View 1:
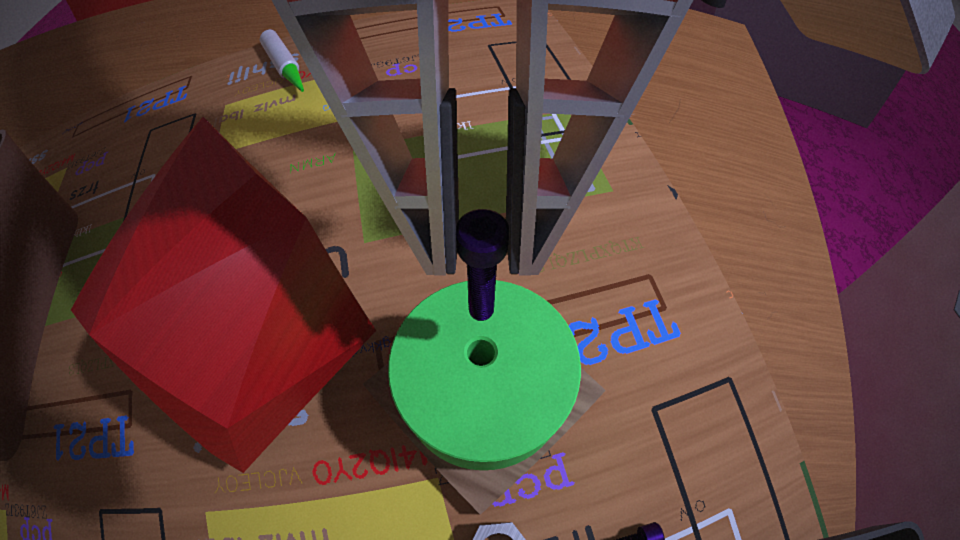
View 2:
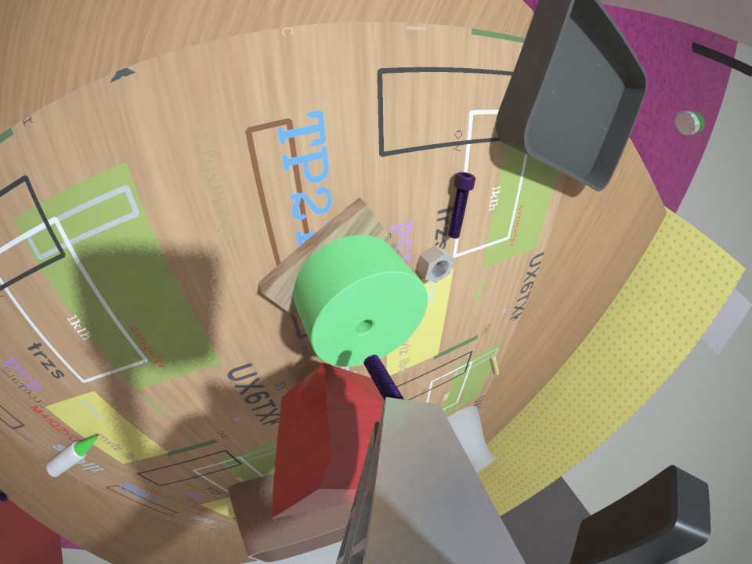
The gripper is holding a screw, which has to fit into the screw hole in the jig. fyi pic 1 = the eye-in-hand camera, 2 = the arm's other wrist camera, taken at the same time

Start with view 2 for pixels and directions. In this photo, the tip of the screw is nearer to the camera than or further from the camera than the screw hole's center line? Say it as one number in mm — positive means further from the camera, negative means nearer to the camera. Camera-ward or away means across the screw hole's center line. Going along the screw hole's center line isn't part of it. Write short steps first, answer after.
View 2: tip at (370, 359), screw hole at (365, 327)
View 1: tip at (481, 309), screw hole at (480, 351)
Let g be the gap along the axis, d the offset away from view 2's camera, and s the offset to the right in view 2
s ≈ -4.1 mm
In view 2 it looks 10.7 mm out along the axis: 0.8 g + 0.6 d + 0.01 s = 10.7
In view 1 it looks 0.1 mm across the axis (right is positive): -0.87 d + 0.5 s = 0.1
Solving: g = 15.3 mm, d = -2.5 mm
So: -2.5
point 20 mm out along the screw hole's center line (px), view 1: (480, 320)
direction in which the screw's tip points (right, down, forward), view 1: [-0.01, 0.51, 0.86]
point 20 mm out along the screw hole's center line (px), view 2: (388, 366)
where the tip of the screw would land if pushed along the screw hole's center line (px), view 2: (353, 329)
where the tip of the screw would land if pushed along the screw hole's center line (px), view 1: (481, 334)
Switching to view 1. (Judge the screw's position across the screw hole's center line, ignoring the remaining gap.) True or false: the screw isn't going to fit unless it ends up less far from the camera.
True
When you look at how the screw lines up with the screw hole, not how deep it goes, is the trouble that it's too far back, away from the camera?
Yes
